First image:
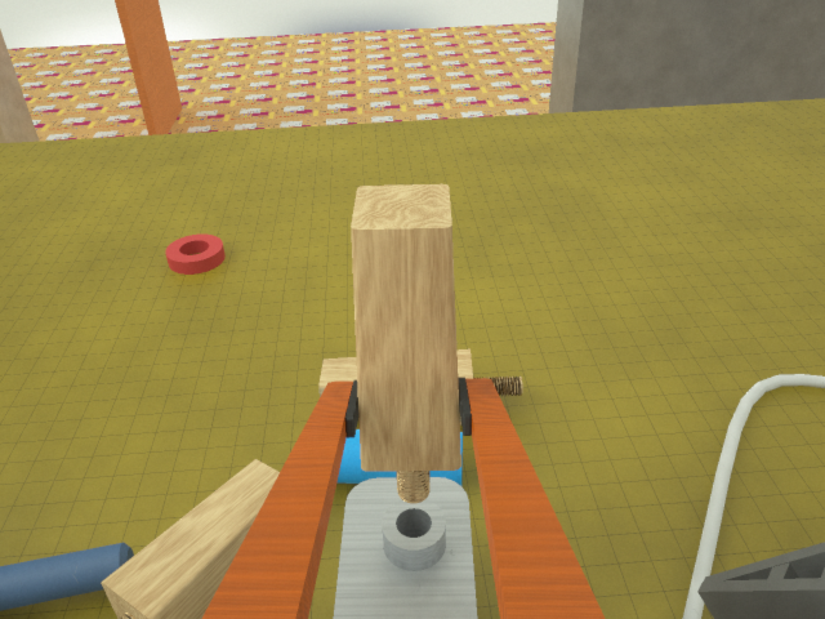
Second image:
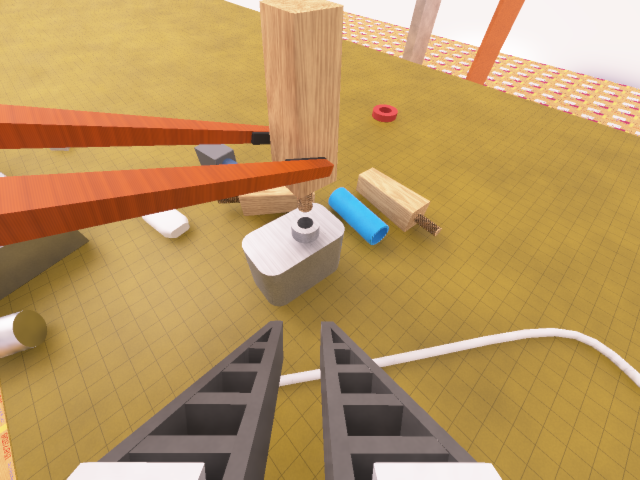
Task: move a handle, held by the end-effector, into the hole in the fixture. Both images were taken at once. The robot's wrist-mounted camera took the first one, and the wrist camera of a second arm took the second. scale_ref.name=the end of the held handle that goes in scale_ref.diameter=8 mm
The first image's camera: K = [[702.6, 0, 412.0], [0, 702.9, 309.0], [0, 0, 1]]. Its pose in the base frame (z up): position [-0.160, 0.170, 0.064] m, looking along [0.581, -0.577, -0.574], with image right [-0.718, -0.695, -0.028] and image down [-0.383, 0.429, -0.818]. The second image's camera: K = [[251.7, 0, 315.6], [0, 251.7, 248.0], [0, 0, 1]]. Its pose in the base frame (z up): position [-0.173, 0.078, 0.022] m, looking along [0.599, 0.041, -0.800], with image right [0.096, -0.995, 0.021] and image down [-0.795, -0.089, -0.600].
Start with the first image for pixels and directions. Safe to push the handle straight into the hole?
Yes. It's lined up and straight, so push it straight in.
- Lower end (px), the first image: (413, 491)
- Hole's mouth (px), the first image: (413, 522)
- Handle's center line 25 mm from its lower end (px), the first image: (410, 415)
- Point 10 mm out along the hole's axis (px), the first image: (412, 496)
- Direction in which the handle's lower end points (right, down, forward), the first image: [0.03, 0.82, 0.57]
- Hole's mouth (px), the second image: (305, 222)
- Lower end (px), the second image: (305, 207)
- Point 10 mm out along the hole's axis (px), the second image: (305, 209)
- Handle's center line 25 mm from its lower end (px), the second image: (304, 165)
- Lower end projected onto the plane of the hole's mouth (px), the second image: (305, 223)
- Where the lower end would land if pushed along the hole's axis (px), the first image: (415, 523)
